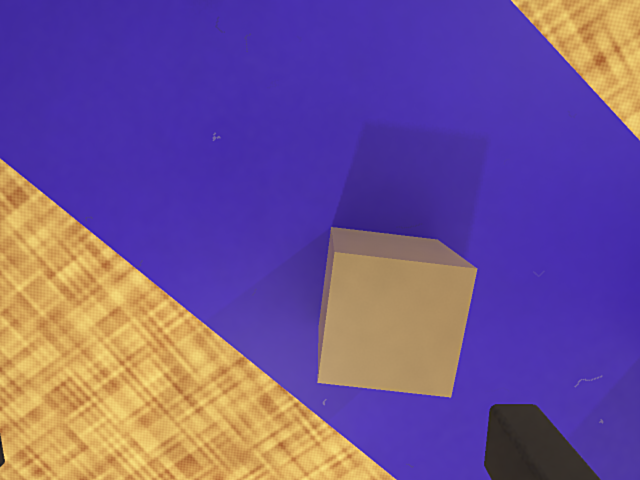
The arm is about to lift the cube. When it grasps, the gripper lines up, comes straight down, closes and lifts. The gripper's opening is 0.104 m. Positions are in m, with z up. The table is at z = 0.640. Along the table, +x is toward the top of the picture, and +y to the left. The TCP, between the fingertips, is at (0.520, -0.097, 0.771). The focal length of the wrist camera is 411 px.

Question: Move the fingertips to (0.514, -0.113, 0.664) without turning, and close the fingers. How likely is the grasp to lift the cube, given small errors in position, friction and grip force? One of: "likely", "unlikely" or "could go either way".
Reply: unlikely

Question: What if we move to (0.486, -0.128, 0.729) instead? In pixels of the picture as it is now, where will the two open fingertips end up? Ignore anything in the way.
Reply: (207, 440) and (523, 442)

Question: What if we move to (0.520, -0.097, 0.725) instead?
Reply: (108, 339) and (430, 342)

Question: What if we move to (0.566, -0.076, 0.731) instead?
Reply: (5, 198) and (370, 200)

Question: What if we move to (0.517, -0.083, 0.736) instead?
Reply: (44, 366) and (393, 369)

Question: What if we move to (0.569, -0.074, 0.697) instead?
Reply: (70, 180) and (355, 182)
